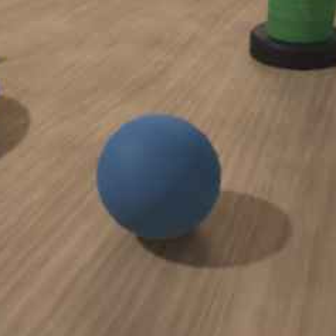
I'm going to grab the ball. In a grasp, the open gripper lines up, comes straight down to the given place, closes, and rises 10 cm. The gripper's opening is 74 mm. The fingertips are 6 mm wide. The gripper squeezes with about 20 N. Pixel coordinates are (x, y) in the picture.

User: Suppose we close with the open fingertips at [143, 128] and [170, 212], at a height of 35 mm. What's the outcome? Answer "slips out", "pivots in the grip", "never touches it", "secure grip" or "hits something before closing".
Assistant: secure grip
